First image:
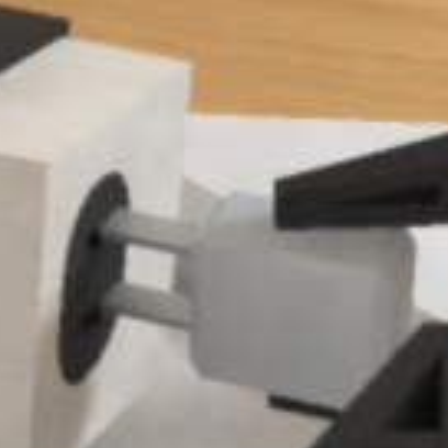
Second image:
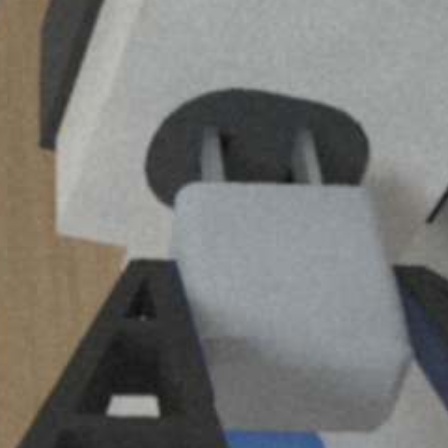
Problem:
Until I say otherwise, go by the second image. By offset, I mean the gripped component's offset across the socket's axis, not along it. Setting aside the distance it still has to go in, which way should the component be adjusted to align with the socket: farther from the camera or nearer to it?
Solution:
Farther
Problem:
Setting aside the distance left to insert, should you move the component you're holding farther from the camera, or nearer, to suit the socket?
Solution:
Farther
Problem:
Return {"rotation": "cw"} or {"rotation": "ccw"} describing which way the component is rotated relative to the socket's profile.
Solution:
{"rotation": "ccw"}
